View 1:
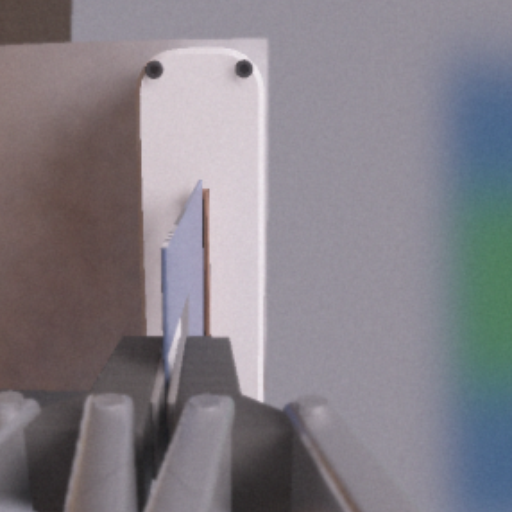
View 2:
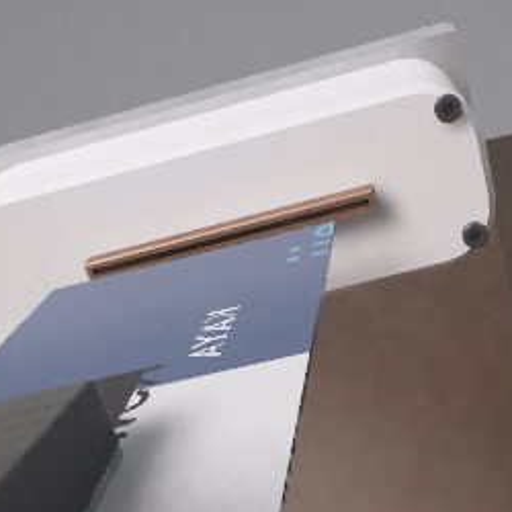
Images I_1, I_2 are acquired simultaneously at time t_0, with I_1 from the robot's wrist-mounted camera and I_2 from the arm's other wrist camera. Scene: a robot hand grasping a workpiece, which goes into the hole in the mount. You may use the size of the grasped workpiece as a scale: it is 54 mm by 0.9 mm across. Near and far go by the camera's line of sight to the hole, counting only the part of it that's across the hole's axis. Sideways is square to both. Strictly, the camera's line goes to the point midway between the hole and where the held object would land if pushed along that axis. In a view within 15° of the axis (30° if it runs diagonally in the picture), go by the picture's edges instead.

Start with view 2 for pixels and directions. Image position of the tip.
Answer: (190, 258)
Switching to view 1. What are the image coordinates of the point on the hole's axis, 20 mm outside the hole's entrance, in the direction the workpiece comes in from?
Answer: (199, 316)
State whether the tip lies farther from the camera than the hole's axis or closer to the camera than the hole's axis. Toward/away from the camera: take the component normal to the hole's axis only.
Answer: closer
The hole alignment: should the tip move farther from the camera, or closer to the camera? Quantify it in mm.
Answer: farther, 5.9 mm
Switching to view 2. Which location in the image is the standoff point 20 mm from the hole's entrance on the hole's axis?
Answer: (211, 272)
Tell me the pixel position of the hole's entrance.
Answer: (228, 237)
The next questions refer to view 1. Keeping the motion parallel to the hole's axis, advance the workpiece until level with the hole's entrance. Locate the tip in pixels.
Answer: (202, 272)
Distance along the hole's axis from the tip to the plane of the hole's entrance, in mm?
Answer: 8.0 mm
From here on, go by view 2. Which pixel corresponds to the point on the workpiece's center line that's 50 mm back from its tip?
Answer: (109, 393)
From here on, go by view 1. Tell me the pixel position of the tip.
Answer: (201, 280)
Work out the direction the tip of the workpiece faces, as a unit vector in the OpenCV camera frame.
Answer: [0.03, -0.21, 0.98]
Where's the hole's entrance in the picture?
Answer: (202, 292)
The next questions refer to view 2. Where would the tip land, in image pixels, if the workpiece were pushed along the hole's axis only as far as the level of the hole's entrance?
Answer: (198, 245)
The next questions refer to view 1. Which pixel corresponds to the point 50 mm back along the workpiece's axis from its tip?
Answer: (185, 339)
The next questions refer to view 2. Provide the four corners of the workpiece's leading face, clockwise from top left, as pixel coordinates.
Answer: (58, 288), (327, 222), (328, 227), (60, 292)
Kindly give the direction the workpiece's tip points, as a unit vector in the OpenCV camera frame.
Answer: [0.02, -0.47, 0.88]
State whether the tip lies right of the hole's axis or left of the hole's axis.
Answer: left
